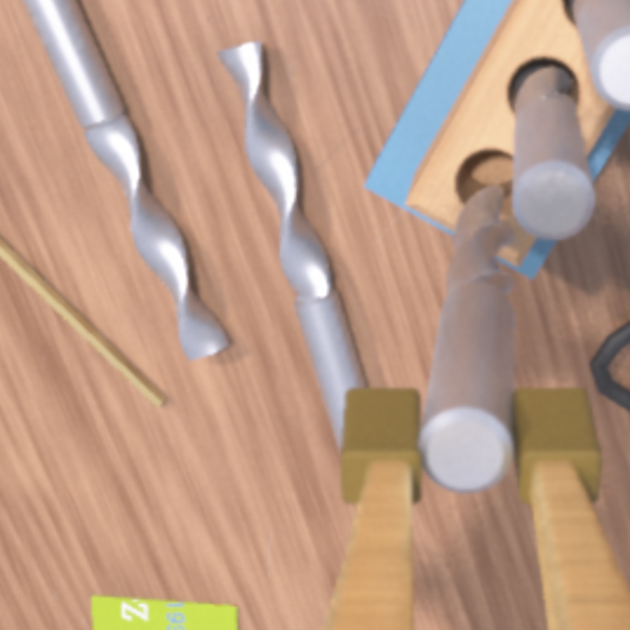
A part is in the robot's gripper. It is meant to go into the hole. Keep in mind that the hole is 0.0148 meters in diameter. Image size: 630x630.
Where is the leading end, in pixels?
[486, 210]
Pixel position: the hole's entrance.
[490, 183]
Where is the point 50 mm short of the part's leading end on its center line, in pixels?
[480, 286]
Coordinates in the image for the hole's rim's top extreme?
[491, 149]
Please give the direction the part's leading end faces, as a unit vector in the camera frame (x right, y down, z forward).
[0.09, -0.34, 0.94]
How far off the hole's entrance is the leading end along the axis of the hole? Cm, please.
Hard to tell from nearly end-on: probably 0 to 2.1 cm. A side view would help.
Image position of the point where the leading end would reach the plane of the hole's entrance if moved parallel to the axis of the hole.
[487, 200]
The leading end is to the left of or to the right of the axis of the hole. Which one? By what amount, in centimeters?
left, 0.1 cm
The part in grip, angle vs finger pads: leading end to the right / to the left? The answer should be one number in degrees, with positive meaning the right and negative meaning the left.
5
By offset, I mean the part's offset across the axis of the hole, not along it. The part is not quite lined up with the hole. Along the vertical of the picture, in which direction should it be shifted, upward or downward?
Upward
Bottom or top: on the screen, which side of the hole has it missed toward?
bottom
